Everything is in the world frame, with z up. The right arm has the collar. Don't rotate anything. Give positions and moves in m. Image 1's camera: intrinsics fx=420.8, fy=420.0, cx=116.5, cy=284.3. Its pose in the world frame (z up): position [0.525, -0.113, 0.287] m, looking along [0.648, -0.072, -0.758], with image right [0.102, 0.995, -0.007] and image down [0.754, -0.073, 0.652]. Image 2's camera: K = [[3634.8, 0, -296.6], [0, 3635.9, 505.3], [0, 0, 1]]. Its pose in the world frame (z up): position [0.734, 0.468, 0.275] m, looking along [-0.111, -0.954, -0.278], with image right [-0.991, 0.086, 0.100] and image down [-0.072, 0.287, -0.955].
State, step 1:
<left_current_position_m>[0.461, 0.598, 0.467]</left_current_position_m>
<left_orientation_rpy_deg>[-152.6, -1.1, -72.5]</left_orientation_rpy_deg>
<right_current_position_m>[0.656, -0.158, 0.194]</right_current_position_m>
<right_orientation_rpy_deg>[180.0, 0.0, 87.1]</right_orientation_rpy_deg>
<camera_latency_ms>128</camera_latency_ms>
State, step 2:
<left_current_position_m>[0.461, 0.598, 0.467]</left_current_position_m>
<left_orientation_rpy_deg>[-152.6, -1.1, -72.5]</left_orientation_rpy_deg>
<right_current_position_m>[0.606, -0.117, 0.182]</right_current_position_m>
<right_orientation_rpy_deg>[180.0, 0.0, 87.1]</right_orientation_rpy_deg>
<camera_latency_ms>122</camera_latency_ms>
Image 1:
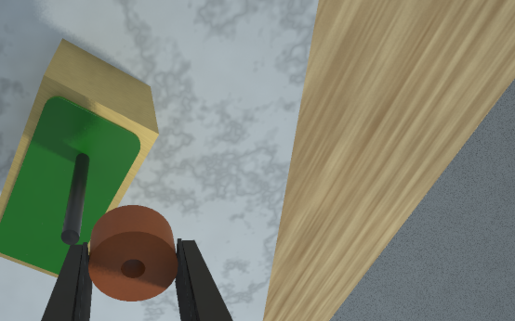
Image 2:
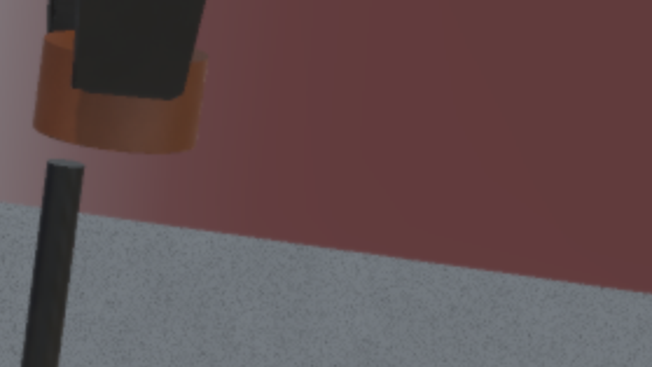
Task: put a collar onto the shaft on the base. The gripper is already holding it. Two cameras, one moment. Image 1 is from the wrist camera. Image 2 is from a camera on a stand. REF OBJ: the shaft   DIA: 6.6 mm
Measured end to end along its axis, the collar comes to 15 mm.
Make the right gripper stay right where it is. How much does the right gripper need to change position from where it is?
[0.000, 0.000, 0.000]
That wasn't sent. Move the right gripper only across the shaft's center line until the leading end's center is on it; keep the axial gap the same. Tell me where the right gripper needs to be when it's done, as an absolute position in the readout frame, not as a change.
[0.609, -0.139, 0.182]
